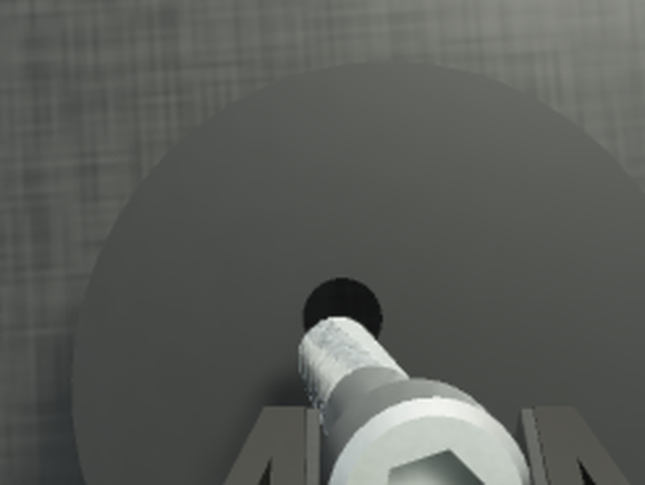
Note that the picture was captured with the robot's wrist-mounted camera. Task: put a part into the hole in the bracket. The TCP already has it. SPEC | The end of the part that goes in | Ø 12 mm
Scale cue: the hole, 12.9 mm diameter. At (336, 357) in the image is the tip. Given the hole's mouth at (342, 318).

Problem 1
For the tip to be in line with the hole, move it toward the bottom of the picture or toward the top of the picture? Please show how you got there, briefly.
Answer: Tip at (336, 357), hole at (342, 318)
Gap along the axis ≈ 14.2 mm
Pushed straight in, it lands at (336, 340)
Its miss has a component of 21.8 px toward the bottom of the picture
Scale that way ≈ 6.4 px/mm
Offset = 21.8 / 6.4 = 3.4 mm
Final answer: Up

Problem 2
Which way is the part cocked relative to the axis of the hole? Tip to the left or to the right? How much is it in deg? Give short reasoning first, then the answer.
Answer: Tip at (336, 357)
50 mm back along its center line: (409, 472)
If it were straight, that would be at (341, 461)
The difference has a component of 67.6 px to the right
At about 10.42 px/mm, that's 67.6 / 10.42 = 6.5 mm
Its rear end leans asin(6.5 / 50) = 7° that way, so its tip points to the left
Final answer: 7° left

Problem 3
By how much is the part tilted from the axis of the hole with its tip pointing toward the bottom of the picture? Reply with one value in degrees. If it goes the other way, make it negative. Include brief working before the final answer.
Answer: Tip at (336, 357)
50 mm back along its center line: (409, 472)
If it were straight, that would be at (341, 461)
The difference has a component of 12.2 px toward the bottom of the picture
At about 10.87 px/mm, that's 12.2 / 10.87 = 1.1 mm
Its rear end leans asin(1.1 / 50) = 1° that way, so its tip points toward the top of the picture
Final answer: -1

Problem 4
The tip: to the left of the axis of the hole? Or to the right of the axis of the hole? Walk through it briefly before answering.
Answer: Tip at (336, 357), hole at (342, 318)
Gap along the axis ≈ 14.2 mm
Pushed straight in, it lands at (336, 340)
Its miss has a component of 6.4 px to the left
Scale that way ≈ 6.23 px/mm
Offset = 6.4 / 6.23 = 1.0 mm
Final answer: Left
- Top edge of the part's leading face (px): (336, 317)
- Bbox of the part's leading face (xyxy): [297, 318, 375, 398]
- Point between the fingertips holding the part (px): (417, 435)
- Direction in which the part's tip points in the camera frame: [-0.13, 0.09, 0.99]
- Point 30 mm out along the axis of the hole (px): (345, 355)
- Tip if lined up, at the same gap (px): (343, 334)
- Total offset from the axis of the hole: 3.6 mm
